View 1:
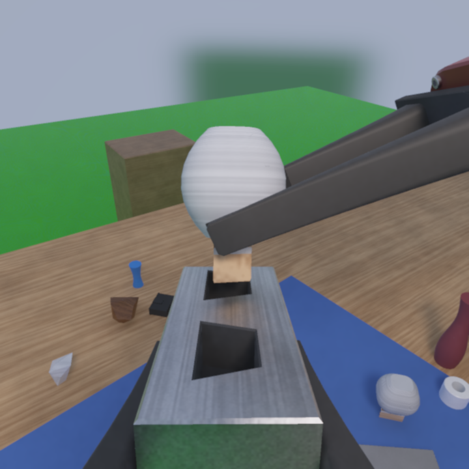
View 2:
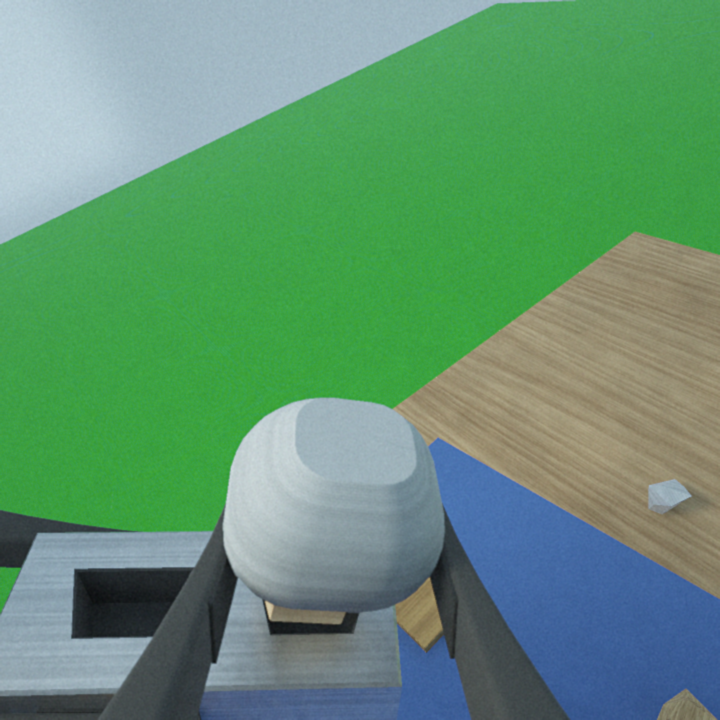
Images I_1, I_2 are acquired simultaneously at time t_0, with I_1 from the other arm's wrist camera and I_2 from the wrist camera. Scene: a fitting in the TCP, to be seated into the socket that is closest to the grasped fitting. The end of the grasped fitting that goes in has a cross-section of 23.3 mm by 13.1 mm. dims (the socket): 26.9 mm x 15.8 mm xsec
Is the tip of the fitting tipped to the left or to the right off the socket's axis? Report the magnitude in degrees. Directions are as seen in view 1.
Left, 0.8°
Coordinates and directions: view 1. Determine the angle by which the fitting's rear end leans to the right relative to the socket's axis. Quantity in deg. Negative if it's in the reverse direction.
+0.8
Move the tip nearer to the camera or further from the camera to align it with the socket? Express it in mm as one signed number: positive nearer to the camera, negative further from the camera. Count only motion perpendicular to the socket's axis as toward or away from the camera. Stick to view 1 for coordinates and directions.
-1.6
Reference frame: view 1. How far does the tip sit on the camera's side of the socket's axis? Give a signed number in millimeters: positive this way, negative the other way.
+1.6
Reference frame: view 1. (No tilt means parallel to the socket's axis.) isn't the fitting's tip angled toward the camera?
yes
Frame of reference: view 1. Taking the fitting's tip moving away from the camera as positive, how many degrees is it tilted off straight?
-11.1°
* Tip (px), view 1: [231, 276]
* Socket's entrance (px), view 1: [228, 283]
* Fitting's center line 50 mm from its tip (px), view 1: [233, 138]
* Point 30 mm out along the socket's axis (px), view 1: [228, 205]
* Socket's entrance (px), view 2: [313, 598]
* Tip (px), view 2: [305, 595]
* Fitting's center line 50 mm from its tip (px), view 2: [352, 447]
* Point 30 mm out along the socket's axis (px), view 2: [309, 518]
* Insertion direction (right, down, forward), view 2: [-0.03, 0.78, 0.63]
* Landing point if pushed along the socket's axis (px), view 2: [305, 603]
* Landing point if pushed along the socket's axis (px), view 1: [231, 285]
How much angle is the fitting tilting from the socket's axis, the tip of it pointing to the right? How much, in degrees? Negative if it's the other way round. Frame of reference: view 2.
-11.0
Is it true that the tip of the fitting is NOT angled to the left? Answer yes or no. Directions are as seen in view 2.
no
